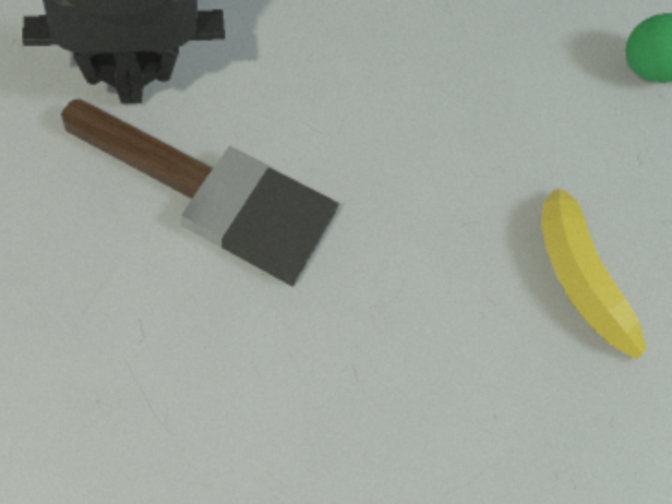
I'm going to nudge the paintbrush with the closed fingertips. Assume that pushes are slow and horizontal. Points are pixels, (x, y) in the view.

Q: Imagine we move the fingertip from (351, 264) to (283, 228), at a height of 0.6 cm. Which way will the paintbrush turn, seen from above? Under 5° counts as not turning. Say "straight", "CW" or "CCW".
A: straight
